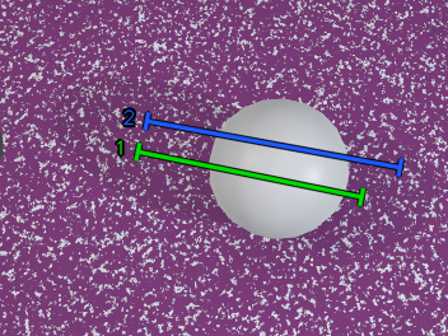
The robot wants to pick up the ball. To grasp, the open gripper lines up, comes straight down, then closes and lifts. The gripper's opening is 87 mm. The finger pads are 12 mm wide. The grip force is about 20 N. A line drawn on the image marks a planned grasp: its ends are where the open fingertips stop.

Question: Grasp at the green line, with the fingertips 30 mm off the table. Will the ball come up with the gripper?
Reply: Yes
